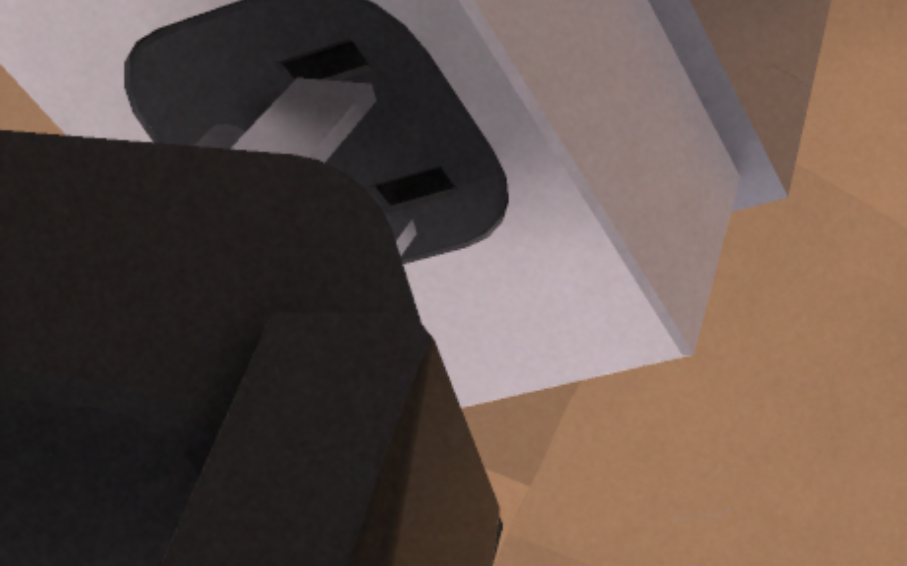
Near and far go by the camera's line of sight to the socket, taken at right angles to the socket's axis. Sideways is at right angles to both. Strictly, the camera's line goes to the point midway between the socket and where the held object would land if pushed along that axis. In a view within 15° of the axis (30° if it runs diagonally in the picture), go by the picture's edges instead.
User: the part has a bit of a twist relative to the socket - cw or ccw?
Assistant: cw
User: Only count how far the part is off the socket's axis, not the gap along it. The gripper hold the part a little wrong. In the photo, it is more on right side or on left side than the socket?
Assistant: Left side
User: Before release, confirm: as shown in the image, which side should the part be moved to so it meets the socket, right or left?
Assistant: Right
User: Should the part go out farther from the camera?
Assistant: Yes
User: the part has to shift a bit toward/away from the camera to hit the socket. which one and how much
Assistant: away, 1 mm
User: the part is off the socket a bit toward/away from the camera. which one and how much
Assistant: toward, 1 mm
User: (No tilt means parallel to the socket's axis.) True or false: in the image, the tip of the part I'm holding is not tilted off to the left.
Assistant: True
